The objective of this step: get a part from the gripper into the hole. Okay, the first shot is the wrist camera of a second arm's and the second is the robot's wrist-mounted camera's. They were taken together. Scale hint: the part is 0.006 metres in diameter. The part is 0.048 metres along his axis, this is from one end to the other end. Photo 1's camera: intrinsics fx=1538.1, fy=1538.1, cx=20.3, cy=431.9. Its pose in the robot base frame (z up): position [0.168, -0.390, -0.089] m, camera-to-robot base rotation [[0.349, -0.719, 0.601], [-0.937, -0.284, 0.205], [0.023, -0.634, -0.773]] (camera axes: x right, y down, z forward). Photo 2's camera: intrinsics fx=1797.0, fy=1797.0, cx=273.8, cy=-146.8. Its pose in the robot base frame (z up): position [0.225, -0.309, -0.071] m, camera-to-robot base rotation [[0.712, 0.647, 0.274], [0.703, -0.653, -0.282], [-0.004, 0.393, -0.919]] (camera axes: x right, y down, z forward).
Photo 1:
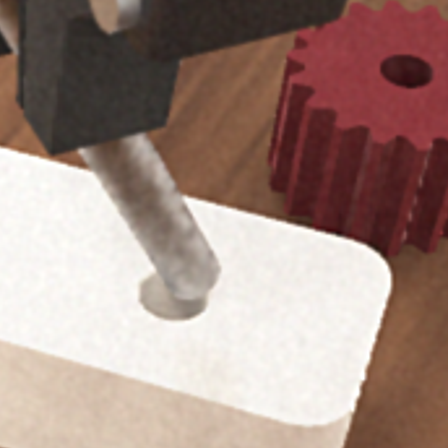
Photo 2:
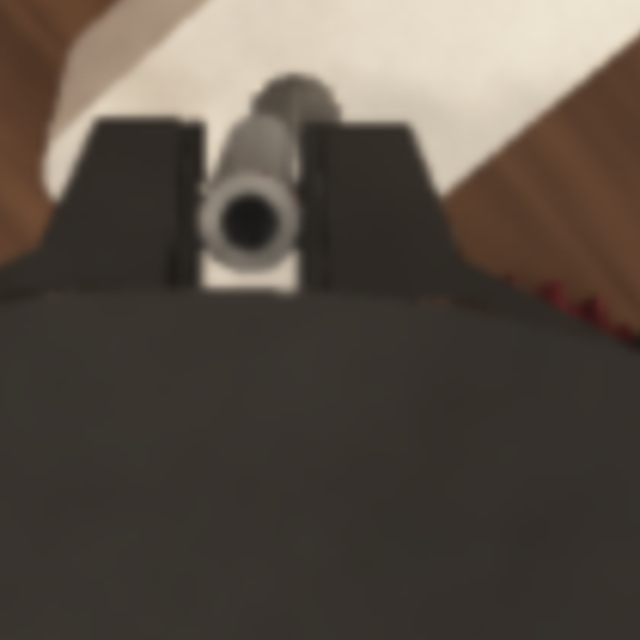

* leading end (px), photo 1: (193, 274)
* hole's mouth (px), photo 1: (174, 293)
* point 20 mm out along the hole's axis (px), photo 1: (194, 149)
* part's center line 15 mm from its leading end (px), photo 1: (144, 194)
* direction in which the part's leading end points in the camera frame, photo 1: [0.40, 0.42, 0.81]
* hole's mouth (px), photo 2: (293, 114)
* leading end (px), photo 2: (258, 149)
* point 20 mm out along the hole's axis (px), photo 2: (295, 250)
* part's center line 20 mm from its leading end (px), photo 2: (255, 173)
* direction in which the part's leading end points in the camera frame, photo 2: [0.00, 0.08, 1.00]
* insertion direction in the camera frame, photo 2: [0.00, -0.39, 0.92]
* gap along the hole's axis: 5.7 mm
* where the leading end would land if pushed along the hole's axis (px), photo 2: (259, 114)
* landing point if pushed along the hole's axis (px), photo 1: (187, 312)
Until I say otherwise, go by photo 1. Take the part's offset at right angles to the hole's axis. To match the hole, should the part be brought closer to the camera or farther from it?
Farther
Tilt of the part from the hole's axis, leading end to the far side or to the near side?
far side
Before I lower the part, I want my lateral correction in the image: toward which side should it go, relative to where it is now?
The left.
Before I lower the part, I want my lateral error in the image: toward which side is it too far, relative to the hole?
The right.
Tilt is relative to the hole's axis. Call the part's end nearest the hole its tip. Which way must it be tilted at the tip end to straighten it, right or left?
left
